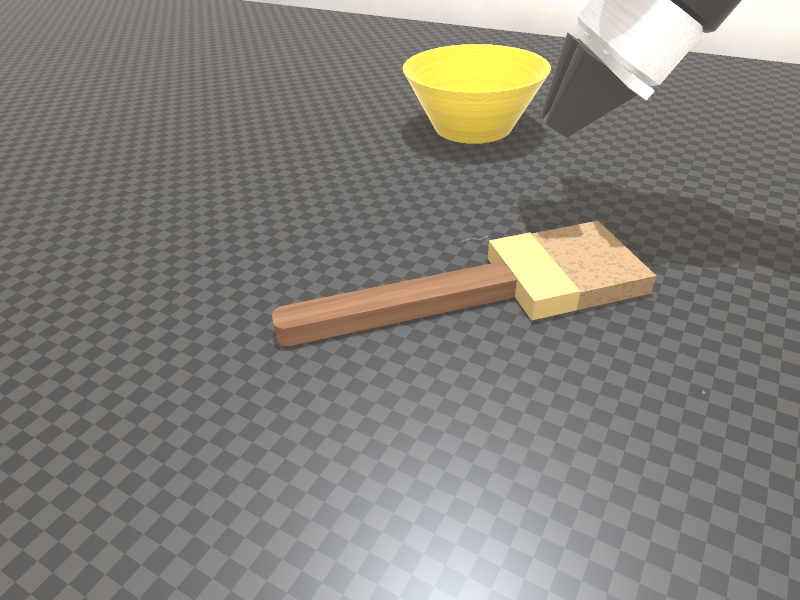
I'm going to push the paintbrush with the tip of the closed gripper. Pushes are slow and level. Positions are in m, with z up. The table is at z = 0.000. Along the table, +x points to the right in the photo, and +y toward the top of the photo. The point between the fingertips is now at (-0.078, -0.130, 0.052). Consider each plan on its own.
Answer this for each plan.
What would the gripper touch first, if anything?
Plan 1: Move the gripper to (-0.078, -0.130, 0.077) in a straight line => Nothing
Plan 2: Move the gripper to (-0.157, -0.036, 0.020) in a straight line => The bowl
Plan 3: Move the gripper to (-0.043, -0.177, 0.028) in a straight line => Nothing
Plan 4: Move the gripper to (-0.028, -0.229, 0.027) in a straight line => Nothing
